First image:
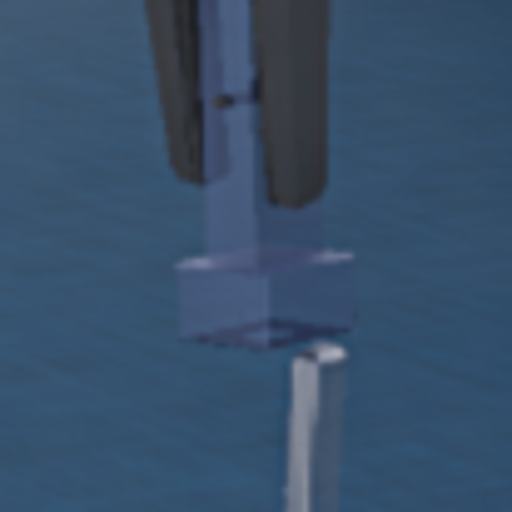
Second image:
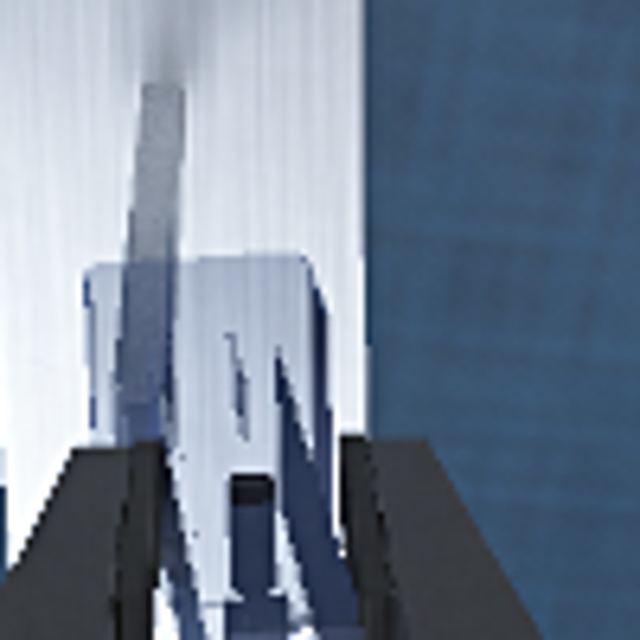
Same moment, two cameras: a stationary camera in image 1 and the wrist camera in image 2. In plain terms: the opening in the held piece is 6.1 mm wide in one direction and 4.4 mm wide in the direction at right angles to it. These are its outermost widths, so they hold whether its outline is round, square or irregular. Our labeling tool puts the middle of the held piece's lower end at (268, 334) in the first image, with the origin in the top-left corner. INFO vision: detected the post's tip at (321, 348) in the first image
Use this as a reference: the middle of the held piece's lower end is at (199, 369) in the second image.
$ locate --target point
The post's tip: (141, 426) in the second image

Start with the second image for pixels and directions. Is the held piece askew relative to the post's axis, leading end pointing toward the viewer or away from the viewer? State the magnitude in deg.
away, 1.1 degrees
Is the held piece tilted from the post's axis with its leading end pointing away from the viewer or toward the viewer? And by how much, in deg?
away, 1.1 degrees
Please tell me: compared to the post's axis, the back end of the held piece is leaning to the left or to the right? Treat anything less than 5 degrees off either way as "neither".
right
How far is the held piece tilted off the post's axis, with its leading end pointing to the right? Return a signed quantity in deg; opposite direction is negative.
-6.3
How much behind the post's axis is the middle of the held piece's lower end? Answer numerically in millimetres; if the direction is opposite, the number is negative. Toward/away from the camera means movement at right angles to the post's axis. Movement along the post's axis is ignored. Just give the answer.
-5.2
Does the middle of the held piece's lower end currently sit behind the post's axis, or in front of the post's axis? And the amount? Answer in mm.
in front, 5.2 mm
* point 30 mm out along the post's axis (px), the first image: (336, 97)
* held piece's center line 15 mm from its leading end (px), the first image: (264, 208)
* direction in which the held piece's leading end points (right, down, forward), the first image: [0.05, 0.98, 0.17]
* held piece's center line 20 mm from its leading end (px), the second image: (235, 516)
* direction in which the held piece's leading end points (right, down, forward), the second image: [-0.14, -0.19, 0.97]
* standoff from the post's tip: 1.5 mm
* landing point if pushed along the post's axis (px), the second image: (199, 359)
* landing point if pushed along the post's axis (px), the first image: (267, 346)
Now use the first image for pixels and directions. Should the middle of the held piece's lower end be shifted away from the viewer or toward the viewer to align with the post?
away
